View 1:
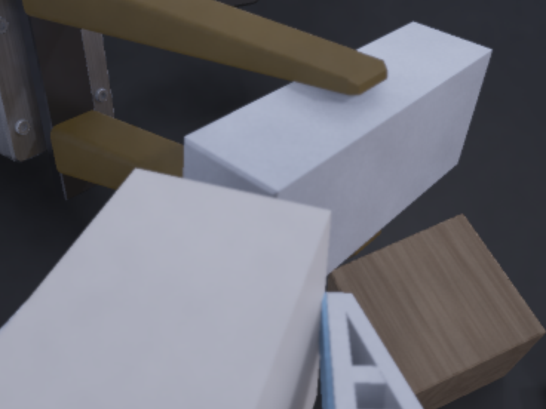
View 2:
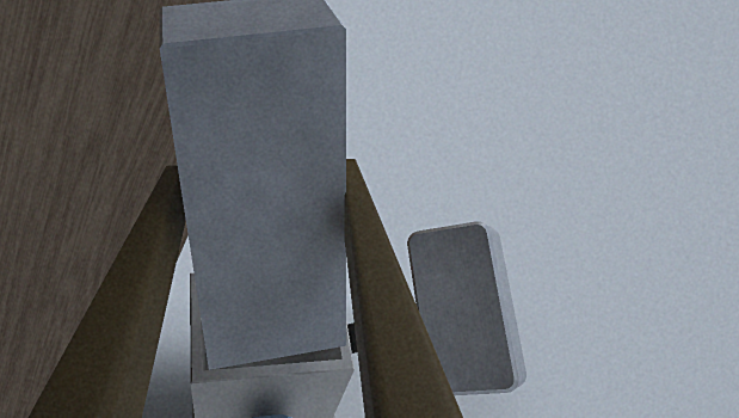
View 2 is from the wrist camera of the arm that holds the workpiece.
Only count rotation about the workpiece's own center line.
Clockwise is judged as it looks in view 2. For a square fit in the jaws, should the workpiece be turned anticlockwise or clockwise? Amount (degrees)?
clockwise, 10°
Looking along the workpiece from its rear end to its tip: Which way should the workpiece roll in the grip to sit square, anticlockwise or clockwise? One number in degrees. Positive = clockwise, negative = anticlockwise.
10
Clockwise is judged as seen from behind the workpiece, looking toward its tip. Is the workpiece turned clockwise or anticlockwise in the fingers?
anticlockwise
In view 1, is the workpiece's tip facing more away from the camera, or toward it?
toward
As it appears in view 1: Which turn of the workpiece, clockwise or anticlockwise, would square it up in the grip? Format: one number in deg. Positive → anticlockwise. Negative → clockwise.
10
